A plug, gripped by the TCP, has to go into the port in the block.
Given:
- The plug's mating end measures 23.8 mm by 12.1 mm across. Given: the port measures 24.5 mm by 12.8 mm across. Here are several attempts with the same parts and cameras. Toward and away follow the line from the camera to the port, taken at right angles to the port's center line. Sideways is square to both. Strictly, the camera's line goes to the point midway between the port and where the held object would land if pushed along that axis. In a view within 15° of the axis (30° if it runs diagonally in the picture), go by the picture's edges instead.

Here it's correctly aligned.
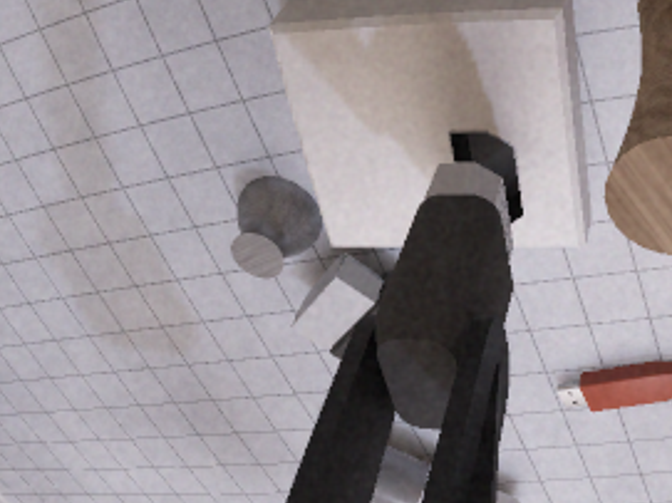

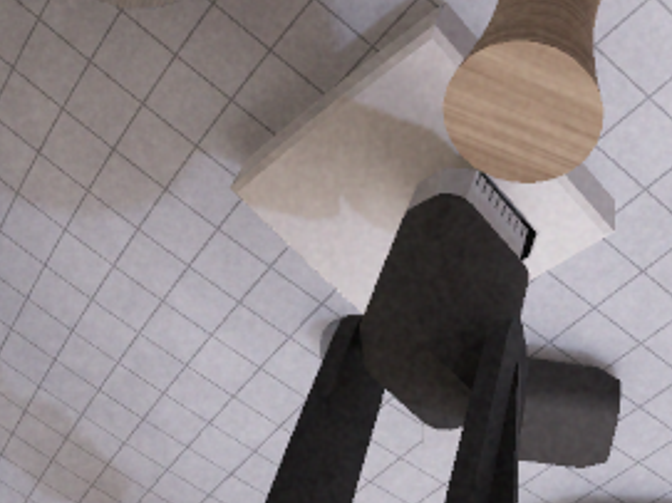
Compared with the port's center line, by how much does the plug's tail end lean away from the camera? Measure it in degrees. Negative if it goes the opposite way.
4
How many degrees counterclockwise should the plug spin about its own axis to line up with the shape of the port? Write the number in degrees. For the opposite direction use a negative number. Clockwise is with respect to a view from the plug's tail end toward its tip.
3
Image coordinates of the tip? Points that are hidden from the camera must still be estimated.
(478, 211)

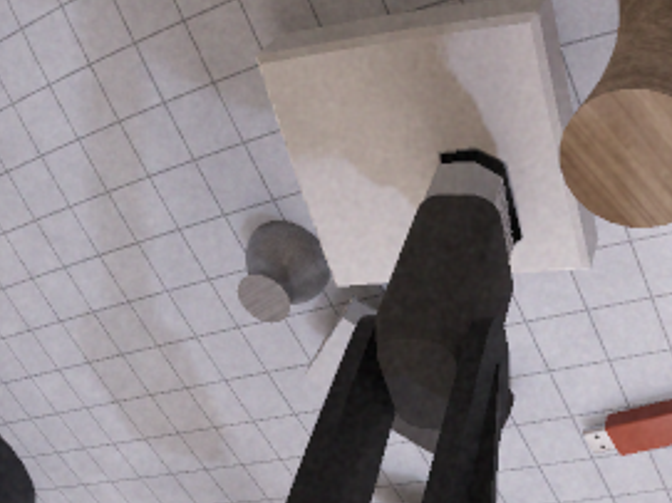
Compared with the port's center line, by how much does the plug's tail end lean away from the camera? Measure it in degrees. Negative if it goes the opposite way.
4
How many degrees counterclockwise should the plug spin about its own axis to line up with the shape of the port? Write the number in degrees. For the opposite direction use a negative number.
6
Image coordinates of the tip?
(478, 211)

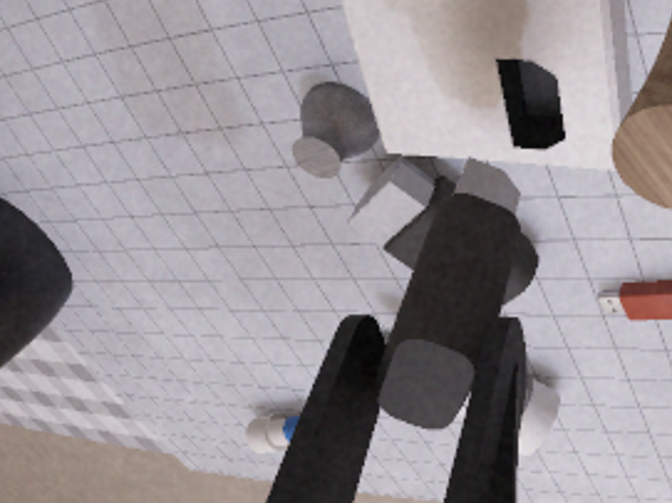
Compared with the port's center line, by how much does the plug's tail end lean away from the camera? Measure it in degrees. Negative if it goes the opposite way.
-10
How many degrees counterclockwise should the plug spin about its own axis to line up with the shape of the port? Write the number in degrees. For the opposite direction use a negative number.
27
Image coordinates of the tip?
(478, 211)

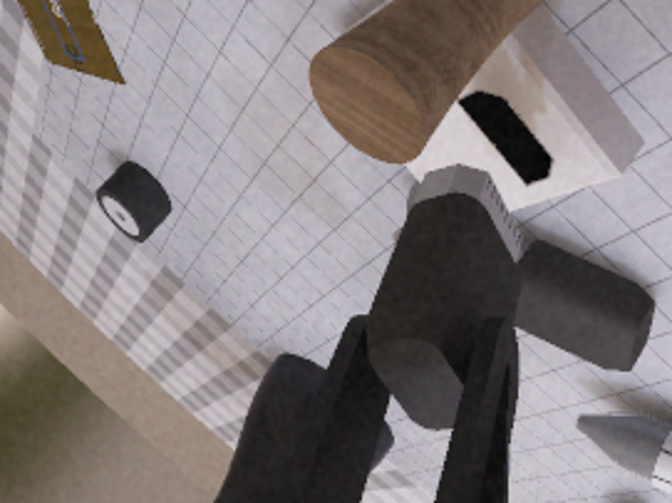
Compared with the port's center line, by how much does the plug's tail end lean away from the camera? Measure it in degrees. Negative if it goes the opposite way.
-20
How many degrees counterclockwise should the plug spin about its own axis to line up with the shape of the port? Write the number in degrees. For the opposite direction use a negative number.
18
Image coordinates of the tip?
(478, 211)

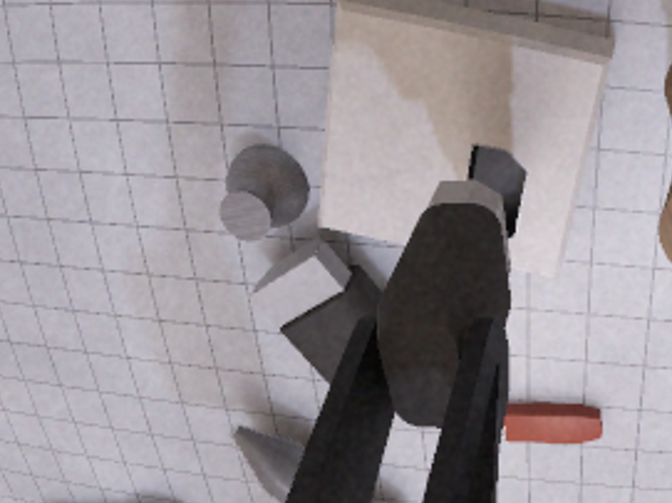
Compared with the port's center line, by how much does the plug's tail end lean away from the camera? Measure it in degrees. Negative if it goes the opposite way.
-1
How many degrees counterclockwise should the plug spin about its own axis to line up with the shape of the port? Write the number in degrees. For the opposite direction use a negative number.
-16
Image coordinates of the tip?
(477, 232)

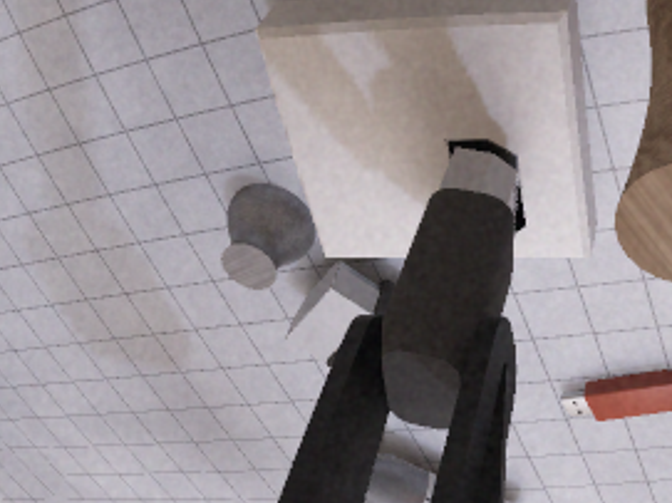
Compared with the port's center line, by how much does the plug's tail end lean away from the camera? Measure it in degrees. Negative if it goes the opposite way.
6
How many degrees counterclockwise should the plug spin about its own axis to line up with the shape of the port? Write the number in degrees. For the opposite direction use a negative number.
11
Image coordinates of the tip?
(486, 197)

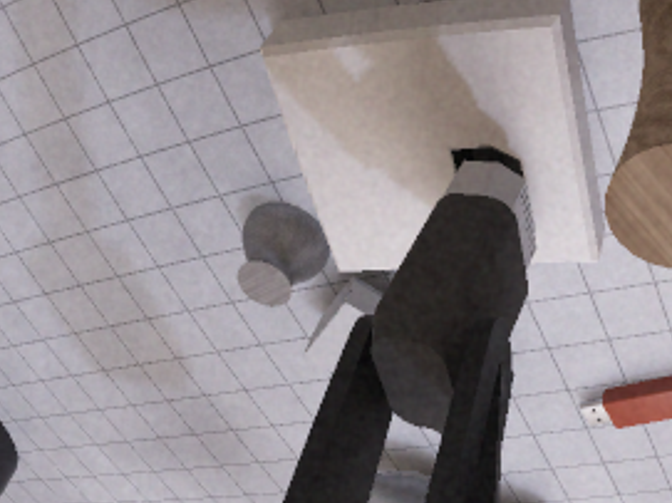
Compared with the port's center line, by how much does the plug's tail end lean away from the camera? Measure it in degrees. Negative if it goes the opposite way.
3
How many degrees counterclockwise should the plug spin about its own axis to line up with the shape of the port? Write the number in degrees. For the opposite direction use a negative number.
3
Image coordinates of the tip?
(502, 211)
